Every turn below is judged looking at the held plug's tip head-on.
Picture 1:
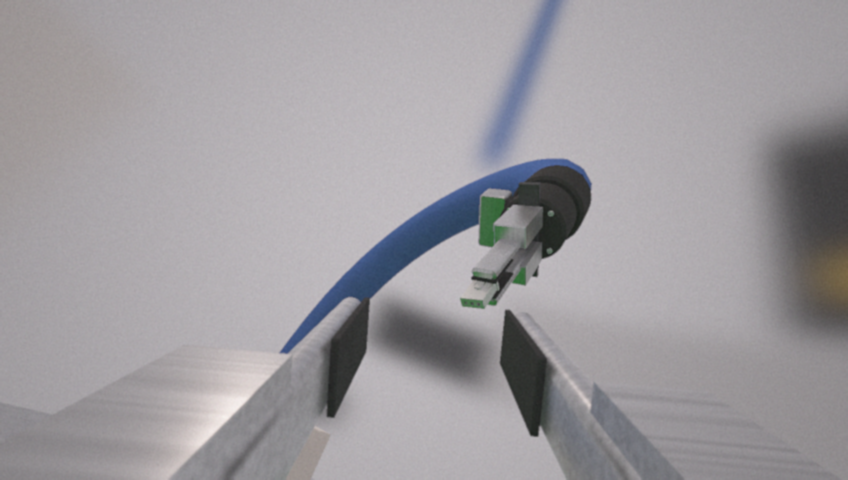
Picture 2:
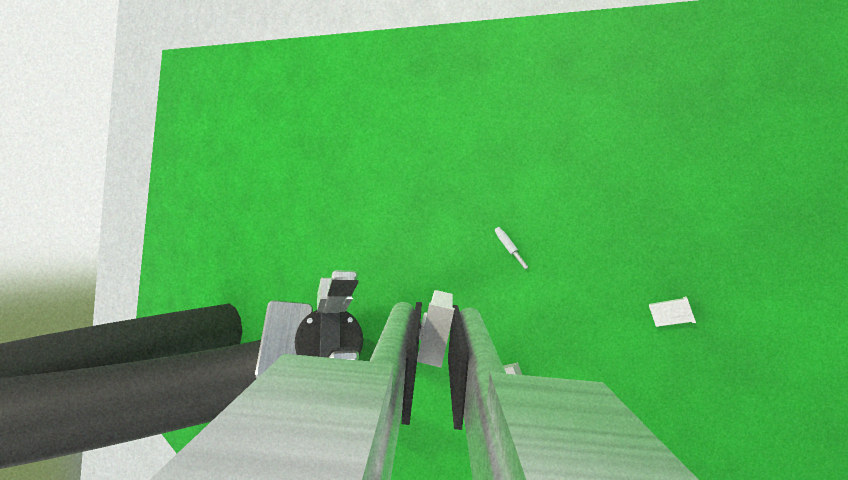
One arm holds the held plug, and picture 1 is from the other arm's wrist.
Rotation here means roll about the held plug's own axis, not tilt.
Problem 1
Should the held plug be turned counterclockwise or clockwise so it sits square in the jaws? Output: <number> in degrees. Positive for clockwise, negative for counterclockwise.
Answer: 7.5

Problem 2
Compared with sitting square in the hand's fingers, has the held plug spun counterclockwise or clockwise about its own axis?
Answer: counterclockwise
